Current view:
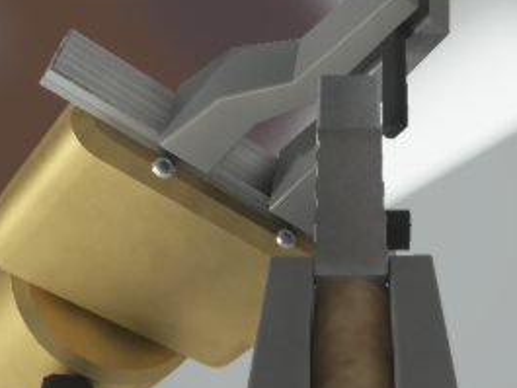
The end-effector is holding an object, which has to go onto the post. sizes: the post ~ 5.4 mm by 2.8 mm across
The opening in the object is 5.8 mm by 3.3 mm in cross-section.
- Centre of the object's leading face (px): [349, 105]
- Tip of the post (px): [395, 130]
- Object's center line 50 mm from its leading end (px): [352, 362]
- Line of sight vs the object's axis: 37 degrees
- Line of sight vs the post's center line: 37 degrees
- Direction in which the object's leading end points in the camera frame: [-0.02, -0.71, 0.71]
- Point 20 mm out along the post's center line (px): [397, 210]
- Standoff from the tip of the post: 2.5 mm
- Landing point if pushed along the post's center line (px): [349, 96]
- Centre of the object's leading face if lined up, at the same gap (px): [395, 139]
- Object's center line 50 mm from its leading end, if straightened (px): [337, 354]
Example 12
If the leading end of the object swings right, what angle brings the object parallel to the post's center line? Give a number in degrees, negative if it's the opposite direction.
2
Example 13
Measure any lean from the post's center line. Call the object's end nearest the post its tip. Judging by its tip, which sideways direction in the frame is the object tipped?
Left
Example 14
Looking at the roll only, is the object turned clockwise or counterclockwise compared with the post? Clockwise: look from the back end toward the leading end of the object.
Counterclockwise
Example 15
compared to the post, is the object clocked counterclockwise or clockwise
counterclockwise
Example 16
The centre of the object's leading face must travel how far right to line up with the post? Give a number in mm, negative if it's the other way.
7.7
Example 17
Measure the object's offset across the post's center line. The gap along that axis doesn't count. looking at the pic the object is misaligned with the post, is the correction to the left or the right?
to the right
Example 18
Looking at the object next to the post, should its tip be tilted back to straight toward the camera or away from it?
Its tip should be tilted back away from the camera.
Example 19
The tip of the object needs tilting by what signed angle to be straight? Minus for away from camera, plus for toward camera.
-2°
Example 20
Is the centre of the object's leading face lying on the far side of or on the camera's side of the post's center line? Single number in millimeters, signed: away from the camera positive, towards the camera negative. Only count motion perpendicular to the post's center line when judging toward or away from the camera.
-6.9
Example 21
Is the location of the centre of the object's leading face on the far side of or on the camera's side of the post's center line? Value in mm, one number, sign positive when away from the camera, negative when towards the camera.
-6.9
